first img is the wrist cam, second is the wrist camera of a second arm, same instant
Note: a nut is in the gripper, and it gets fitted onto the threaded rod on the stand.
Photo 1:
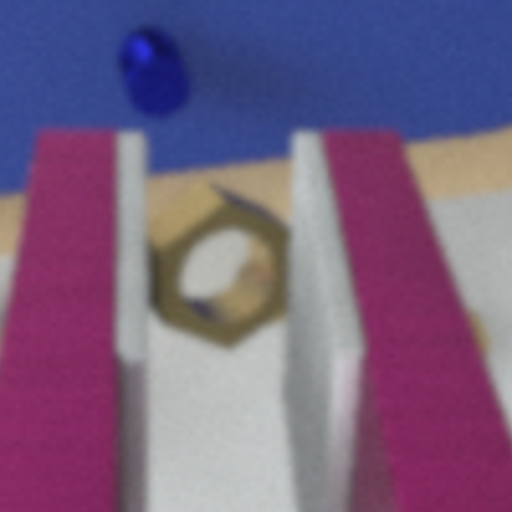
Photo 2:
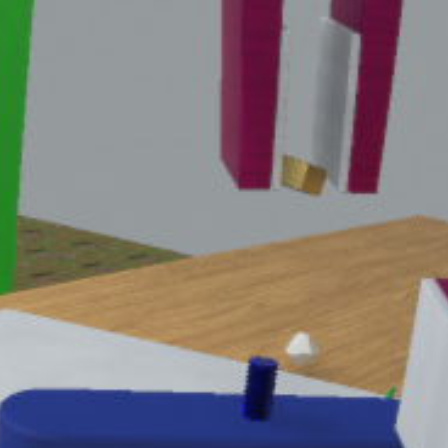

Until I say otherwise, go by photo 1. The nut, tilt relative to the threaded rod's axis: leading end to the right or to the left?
left
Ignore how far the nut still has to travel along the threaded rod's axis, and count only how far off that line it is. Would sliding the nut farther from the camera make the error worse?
Yes
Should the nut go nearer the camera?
Yes
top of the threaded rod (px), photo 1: [159, 88]
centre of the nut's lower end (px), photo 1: [204, 253]
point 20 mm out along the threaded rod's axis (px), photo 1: [182, 159]
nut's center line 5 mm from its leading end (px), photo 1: [228, 276]
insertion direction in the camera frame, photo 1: [-0.07, -0.39, 0.92]
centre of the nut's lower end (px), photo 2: [290, 187]
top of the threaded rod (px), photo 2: [263, 360]
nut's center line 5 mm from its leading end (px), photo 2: [299, 160]
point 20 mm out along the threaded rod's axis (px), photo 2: [277, 258]
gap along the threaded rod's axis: 33.7 mm
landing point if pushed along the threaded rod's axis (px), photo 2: [267, 365]
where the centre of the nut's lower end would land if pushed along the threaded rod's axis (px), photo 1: [160, 115]
